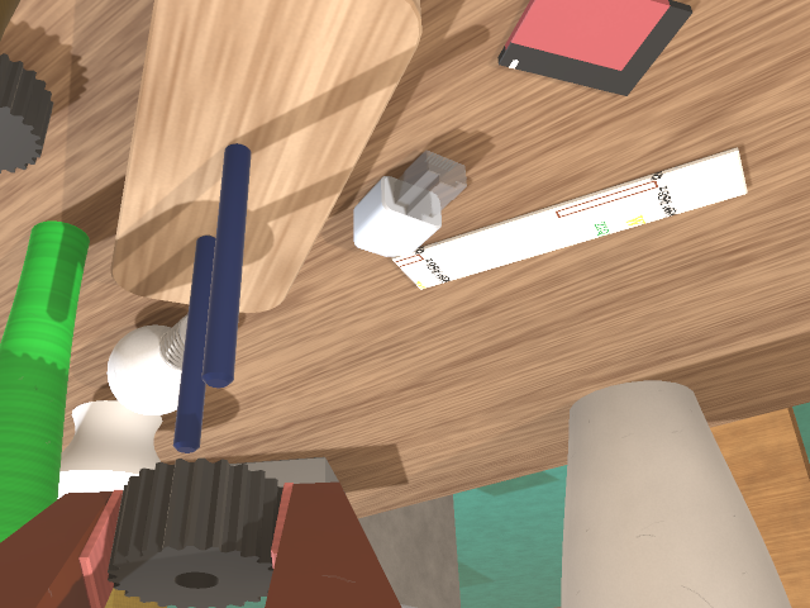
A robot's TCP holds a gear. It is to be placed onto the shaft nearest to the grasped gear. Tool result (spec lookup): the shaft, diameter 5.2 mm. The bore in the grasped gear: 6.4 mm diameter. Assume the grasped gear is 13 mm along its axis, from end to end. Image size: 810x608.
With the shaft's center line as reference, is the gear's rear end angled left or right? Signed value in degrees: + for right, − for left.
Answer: -1
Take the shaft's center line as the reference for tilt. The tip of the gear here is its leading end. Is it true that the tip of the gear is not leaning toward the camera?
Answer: Yes
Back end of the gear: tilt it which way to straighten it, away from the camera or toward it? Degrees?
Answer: Away from the camera, 9°
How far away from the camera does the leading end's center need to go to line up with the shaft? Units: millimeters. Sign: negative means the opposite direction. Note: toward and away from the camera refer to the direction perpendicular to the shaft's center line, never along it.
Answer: 0.5
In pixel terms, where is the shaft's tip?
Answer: [217, 383]
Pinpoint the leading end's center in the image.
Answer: [206, 496]
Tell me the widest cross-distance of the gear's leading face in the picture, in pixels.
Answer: 146 px
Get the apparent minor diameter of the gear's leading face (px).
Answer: 65 px
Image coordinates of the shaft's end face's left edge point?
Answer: [206, 382]
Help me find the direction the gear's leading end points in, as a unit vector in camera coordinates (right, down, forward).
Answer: [-0.05, -0.77, 0.64]
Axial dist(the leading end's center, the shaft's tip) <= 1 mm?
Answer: No
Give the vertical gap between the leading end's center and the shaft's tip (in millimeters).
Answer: 19.3 mm
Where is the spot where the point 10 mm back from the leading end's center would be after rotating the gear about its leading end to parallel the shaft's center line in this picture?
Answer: [200, 563]
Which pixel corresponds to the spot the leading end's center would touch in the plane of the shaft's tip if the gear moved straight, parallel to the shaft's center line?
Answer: [216, 382]
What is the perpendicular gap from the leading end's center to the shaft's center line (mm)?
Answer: 0.5 mm
